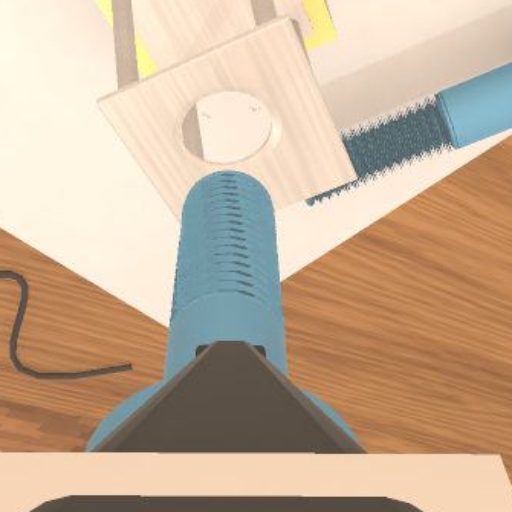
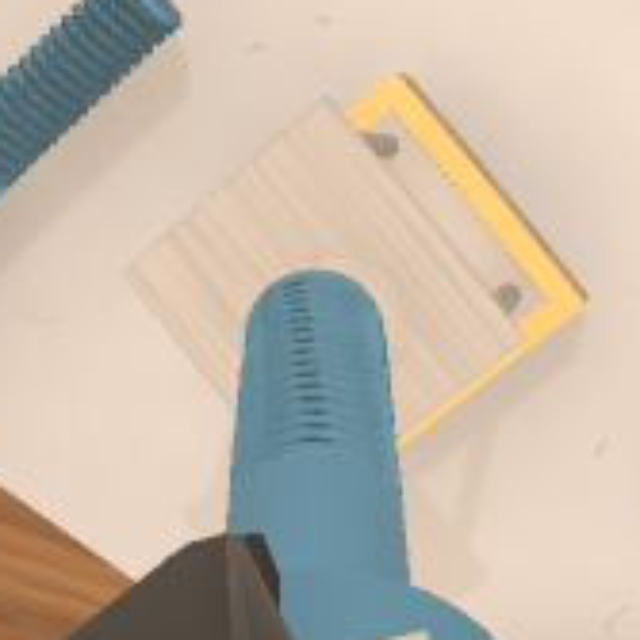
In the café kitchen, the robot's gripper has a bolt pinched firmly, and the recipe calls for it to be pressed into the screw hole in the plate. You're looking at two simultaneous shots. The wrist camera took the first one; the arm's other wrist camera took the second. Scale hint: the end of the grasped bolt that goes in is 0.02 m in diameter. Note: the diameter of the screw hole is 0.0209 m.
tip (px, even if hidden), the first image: (228, 212)
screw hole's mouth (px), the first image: (227, 132)
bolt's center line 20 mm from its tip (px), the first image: (227, 255)
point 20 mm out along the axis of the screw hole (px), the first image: (238, 193)
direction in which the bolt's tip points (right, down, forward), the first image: [0.00, -0.57, 0.82]
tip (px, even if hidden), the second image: (315, 330)
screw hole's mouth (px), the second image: (335, 323)
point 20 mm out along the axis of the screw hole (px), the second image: (307, 340)
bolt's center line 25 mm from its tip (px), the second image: (315, 412)
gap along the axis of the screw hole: 24.1 mm
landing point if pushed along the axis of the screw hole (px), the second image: (348, 311)
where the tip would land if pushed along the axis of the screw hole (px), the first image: (216, 138)

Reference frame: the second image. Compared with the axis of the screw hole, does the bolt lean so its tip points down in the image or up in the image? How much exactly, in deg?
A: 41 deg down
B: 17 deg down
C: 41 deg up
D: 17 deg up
D

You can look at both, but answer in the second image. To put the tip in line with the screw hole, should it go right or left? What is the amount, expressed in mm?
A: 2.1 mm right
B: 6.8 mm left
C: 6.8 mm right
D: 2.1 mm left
D

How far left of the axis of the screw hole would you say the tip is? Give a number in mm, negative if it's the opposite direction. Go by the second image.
-2.1

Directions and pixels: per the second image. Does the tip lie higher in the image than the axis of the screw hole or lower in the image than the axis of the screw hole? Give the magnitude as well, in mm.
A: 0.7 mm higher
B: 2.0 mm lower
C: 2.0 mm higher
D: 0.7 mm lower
C

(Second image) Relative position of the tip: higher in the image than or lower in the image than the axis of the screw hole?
higher

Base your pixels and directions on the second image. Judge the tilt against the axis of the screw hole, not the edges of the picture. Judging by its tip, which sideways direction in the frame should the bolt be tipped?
Right
